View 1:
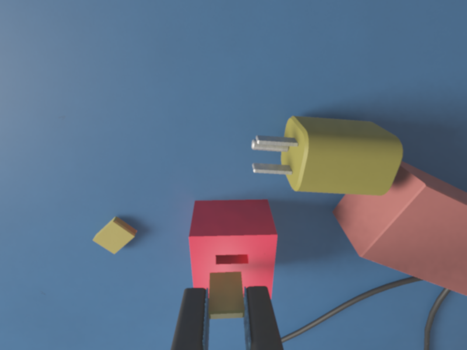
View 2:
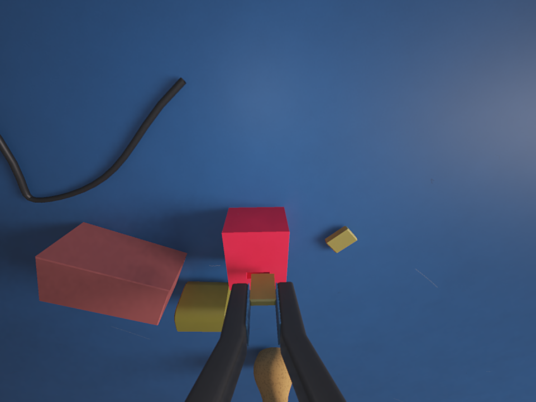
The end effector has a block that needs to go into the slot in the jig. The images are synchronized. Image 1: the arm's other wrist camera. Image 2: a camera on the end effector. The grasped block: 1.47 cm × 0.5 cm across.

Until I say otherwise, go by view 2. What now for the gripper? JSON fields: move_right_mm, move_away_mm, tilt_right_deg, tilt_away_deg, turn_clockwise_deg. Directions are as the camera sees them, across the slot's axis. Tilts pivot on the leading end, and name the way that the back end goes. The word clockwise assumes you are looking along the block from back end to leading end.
{"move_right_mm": -3.2, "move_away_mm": 4.9, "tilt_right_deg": 1, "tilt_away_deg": 3, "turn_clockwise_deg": 0}
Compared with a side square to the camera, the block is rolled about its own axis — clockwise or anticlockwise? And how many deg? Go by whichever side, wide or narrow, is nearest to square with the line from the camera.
anticlockwise, 0.6 deg
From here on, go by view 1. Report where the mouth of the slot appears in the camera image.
(232, 259)
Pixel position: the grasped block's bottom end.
(225, 274)
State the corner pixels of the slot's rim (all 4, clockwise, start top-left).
(215, 255), (248, 254), (248, 263), (215, 264)
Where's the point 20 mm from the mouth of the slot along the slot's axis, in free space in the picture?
(233, 295)
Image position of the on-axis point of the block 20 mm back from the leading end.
(226, 314)
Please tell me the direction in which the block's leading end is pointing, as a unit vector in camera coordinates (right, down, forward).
[-0.05, -0.51, 0.86]
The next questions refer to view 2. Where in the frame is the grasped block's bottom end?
(262, 275)
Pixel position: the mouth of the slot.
(258, 275)
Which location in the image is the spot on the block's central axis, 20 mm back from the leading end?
(262, 302)
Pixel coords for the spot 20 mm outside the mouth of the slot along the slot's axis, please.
(257, 302)
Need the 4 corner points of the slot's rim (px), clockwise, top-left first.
(246, 272), (269, 271), (269, 278), (246, 278)
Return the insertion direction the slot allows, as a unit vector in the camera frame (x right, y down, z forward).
[-0.04, -0.47, 0.88]
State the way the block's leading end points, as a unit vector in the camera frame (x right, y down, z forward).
[-0.02, -0.42, 0.91]
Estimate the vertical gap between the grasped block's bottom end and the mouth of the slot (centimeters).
0.46 cm
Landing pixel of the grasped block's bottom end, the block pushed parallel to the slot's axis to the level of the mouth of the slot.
(262, 270)
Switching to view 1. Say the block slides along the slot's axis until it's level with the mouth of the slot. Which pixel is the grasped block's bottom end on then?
(225, 266)
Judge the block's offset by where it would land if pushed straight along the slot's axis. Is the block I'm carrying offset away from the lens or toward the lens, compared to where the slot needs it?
It's offset away from the lens.
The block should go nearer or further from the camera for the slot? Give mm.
Nearer, 4.8 mm.
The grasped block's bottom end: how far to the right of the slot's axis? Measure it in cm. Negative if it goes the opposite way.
-0.34
